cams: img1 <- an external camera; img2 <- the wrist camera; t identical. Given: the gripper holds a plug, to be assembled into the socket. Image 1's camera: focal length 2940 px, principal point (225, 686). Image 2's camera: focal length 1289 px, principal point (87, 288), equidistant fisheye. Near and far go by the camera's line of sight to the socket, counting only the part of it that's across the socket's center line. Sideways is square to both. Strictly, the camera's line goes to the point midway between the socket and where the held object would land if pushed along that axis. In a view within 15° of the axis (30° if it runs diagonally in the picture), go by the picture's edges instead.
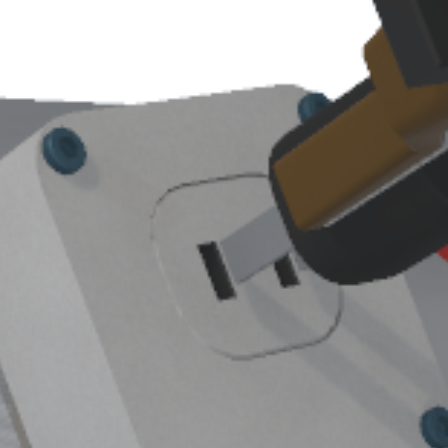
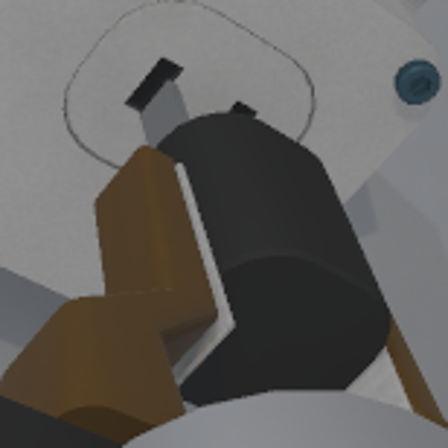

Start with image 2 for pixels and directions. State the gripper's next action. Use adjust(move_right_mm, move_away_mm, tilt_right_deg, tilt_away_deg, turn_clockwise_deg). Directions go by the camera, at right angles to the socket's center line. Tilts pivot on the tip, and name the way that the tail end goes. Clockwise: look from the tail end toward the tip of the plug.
adjust(0.0, -0.1, 0, 0, 0)
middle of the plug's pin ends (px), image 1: (261, 257)
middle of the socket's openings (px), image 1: (249, 264)
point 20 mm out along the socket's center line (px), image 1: (337, 207)
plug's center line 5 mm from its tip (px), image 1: (283, 243)
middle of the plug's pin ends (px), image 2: (196, 120)
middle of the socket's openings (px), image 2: (192, 107)
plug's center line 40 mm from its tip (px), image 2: (266, 323)
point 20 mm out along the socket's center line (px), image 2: (223, 196)
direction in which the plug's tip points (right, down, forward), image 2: [-0.12, -0.64, 0.76]
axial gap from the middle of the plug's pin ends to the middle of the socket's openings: 2.9 mm
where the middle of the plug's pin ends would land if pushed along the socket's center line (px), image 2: (192, 108)
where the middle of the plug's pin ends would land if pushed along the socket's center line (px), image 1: (249, 265)
